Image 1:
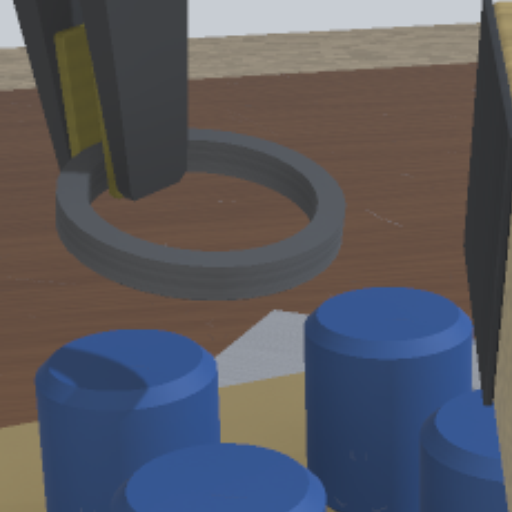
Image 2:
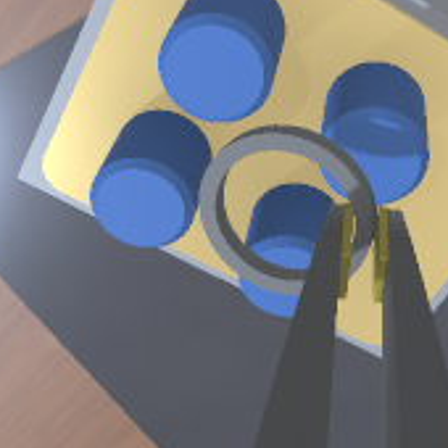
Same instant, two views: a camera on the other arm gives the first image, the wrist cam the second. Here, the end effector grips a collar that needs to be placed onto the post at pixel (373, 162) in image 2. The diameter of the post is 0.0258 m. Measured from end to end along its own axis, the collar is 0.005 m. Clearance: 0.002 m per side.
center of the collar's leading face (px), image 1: (200, 225)
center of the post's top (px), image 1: (125, 358)
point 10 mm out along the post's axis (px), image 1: (121, 293)
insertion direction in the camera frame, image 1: [0.01, 0.94, 0.34]
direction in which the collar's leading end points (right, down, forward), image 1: [-0.12, 0.86, 0.50]
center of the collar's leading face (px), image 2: (290, 207)
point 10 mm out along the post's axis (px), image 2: (372, 183)
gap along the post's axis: 23.7 mm
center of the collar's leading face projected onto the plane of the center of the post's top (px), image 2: (300, 154)
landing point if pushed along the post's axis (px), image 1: (208, 391)
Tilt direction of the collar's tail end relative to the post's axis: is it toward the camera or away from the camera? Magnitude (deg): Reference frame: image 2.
3° toward
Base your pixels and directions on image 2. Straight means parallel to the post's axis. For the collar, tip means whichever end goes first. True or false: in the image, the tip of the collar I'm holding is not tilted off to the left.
True
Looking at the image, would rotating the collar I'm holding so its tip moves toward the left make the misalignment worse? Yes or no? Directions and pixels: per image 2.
No
